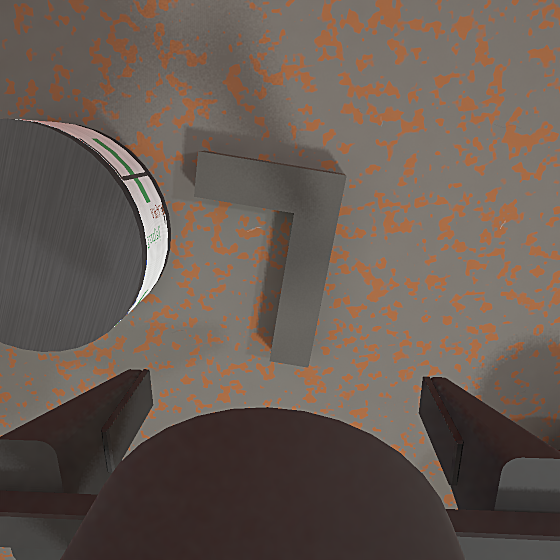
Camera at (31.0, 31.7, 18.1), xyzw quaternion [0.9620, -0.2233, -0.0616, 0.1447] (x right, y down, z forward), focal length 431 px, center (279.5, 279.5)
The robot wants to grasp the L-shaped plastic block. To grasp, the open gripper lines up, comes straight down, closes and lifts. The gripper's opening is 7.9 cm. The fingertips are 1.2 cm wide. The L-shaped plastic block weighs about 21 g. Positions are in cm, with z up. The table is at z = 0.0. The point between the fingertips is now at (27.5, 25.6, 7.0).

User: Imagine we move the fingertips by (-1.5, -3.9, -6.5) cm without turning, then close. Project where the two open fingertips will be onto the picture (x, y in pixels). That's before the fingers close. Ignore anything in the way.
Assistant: (214, 389) and (384, 394)

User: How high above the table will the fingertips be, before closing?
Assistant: 0.5 cm

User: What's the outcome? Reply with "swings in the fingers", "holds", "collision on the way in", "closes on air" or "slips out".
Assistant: closes on air
